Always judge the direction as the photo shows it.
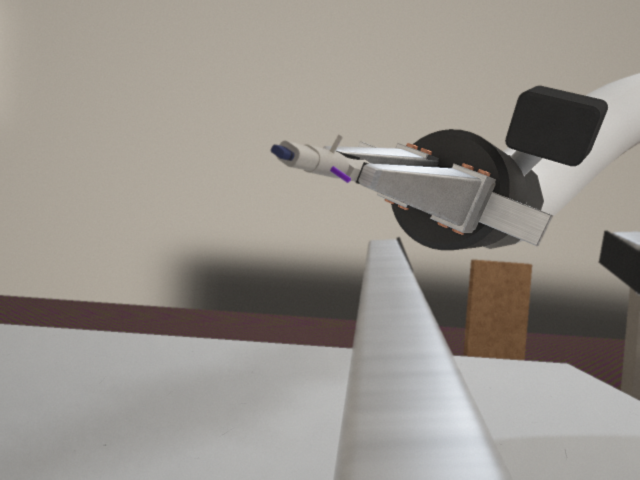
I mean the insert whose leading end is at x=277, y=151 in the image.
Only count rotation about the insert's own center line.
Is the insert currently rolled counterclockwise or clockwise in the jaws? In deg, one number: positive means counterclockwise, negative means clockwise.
-10
